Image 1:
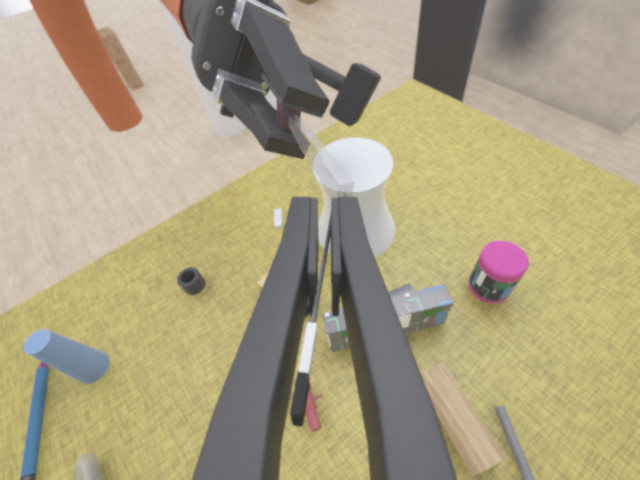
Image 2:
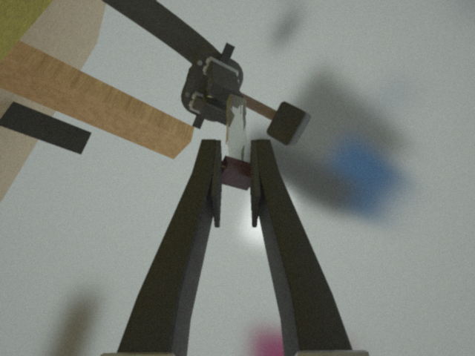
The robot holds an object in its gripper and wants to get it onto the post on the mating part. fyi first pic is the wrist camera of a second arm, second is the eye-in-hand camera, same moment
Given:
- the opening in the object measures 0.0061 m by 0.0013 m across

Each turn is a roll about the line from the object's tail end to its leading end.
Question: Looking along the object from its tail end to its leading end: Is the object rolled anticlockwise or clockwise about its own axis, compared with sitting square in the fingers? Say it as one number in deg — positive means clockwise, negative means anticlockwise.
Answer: 22
